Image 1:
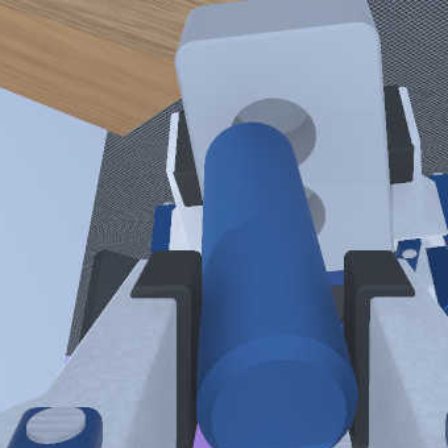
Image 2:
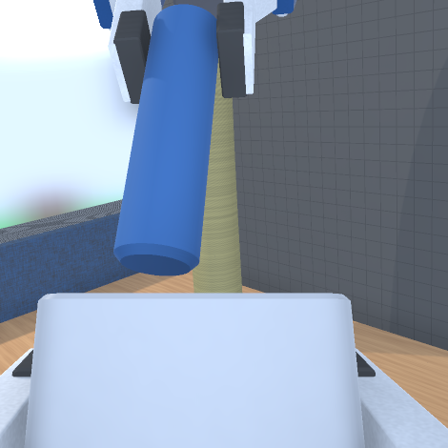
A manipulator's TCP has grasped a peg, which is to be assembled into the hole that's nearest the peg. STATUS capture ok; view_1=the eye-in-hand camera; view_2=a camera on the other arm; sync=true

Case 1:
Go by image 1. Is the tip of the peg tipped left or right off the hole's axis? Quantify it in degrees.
4.3° left

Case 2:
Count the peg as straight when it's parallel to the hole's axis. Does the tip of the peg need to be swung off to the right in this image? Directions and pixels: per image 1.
Yes.

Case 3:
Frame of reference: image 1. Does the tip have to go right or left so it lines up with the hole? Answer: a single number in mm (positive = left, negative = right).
-5.5

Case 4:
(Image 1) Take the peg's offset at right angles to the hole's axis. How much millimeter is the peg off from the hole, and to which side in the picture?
5.5 mm to the left

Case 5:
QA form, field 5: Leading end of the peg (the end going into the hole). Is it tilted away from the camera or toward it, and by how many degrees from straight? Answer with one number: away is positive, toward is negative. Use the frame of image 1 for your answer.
8.8°

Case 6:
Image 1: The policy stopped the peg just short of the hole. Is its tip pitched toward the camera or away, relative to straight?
Its tip is pitched away from the camera.
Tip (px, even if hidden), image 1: (249, 161)
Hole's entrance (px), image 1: (273, 136)
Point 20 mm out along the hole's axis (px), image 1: (273, 182)
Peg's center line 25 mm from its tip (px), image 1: (255, 212)
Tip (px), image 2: (155, 265)
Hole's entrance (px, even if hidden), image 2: (176, 312)
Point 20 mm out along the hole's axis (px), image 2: (177, 230)
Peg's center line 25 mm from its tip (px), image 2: (167, 176)
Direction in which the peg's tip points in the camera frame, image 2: [-0.10, 0.89, -0.44]
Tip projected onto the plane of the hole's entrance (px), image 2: (154, 312)
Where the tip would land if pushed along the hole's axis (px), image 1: (251, 136)

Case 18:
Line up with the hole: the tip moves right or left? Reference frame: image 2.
Right

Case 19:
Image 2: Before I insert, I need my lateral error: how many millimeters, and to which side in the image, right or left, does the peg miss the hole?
5.4 mm, left

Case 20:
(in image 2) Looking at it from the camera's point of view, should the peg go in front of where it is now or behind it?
front

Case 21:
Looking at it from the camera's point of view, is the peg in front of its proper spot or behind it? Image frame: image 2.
behind

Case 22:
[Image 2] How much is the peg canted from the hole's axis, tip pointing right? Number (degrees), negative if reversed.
-6.0
